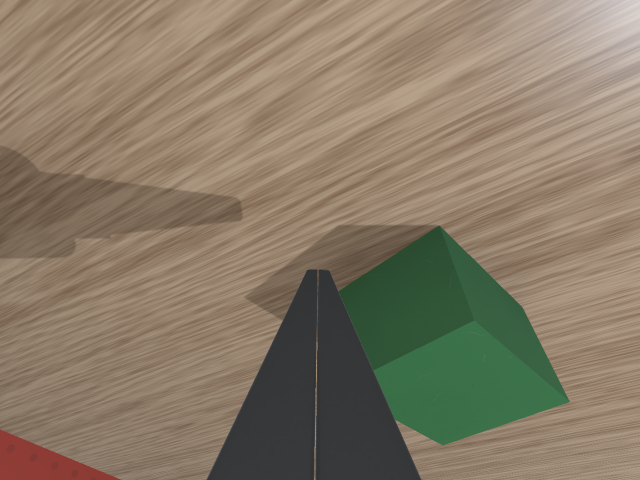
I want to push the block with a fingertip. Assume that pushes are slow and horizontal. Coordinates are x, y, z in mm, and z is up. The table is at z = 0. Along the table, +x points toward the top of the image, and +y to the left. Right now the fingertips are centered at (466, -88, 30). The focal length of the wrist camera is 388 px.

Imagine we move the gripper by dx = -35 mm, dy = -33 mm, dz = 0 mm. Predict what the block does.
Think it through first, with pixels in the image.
The push goes from (318, 277) to (423, 354).
In the image, it goes mostly right.
The center of mass is at (441, 342). Projected to the push's height, it's at (448, 369).
The push's line passes through the center of mass.
Pushing right, through the center of mass, slides it with almost no turn.
Answer: It slides along with almost no turn.

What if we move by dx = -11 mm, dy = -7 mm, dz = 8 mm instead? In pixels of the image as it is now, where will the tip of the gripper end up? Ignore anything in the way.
(346, 327)

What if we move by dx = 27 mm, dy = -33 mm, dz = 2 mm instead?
(474, 194)

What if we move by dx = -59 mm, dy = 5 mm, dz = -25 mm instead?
(307, 334)
